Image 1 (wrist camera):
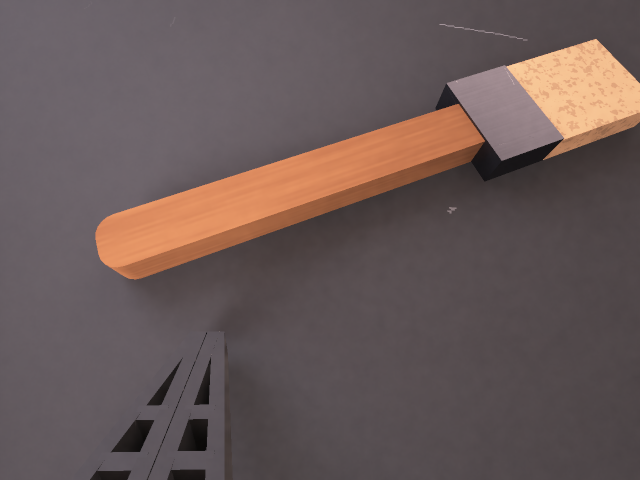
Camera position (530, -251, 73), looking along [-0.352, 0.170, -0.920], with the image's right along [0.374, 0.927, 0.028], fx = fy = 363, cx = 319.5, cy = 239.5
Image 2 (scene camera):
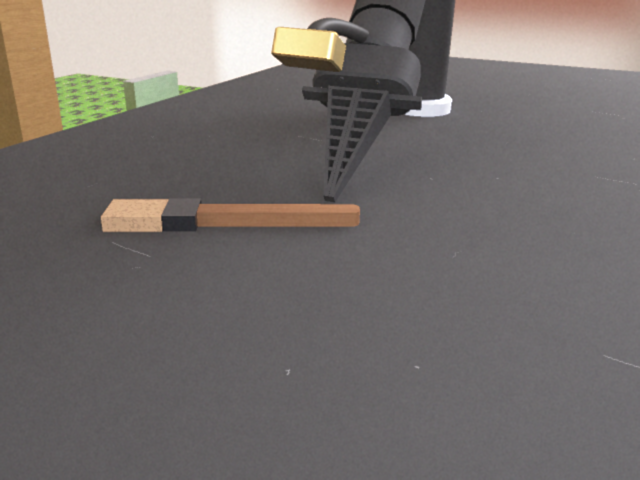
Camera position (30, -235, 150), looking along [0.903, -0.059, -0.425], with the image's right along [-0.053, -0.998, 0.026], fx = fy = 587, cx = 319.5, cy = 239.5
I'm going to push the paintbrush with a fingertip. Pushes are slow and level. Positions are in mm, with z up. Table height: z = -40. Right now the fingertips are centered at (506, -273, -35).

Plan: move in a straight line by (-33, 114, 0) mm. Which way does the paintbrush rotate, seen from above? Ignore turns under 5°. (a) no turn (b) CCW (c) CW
a

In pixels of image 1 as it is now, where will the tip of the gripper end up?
(487, 140)
